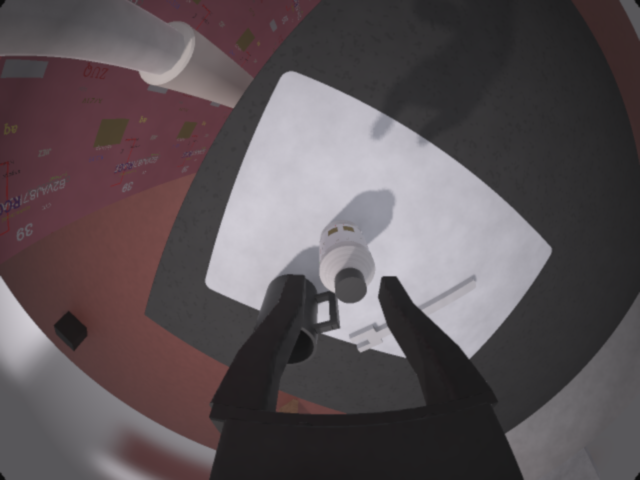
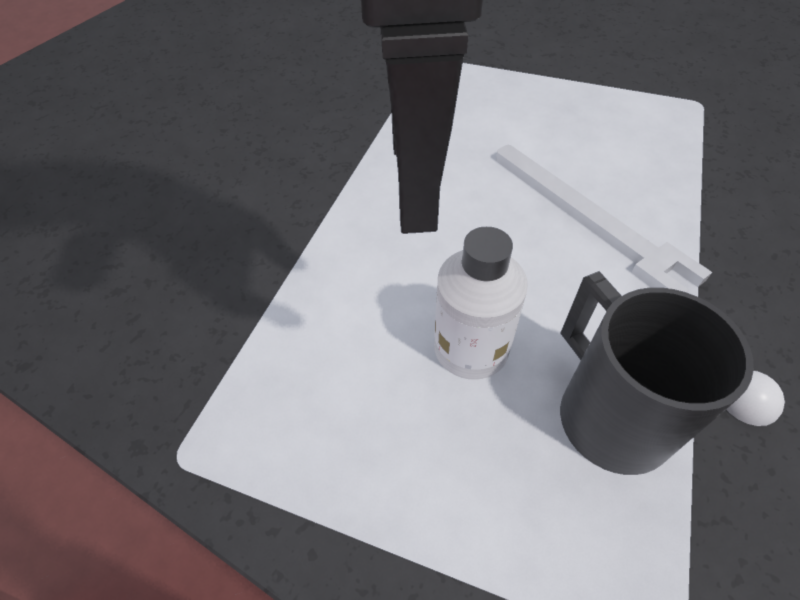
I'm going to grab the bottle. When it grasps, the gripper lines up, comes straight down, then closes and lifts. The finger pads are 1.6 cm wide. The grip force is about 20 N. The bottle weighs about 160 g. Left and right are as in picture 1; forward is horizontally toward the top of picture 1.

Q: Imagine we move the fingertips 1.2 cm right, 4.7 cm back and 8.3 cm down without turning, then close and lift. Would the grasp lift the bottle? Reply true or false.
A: true

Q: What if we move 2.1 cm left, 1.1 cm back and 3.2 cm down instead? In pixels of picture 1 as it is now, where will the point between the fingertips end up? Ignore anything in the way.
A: [308, 275]

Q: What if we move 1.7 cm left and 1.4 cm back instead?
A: [313, 307]

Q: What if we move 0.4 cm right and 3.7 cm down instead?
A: [345, 257]

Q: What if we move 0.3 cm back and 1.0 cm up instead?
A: [344, 301]
